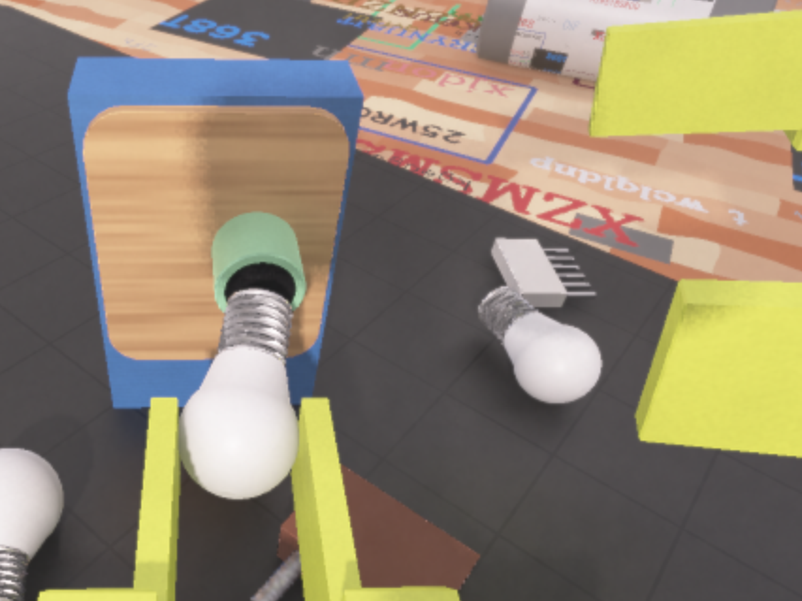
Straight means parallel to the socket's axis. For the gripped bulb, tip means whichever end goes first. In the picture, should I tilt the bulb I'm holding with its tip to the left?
Yes
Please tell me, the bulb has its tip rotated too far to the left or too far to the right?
Too far to the right.
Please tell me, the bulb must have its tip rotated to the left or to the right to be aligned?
To the left.
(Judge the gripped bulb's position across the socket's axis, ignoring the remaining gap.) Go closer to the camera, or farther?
Closer.
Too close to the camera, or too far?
Too far.
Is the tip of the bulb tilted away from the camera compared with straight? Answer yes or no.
no
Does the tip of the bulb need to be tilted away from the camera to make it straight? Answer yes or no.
yes
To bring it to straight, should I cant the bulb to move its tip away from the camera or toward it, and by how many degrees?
Tip away from the camera, 15°
